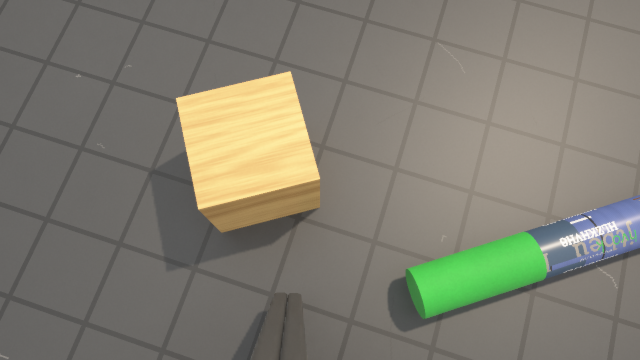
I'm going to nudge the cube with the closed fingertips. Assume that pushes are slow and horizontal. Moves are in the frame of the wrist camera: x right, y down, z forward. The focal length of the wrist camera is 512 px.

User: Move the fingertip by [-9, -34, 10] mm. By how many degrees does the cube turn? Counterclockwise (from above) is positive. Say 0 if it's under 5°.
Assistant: 0

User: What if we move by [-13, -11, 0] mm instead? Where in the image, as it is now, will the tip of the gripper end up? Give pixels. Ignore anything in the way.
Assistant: [247, 261]
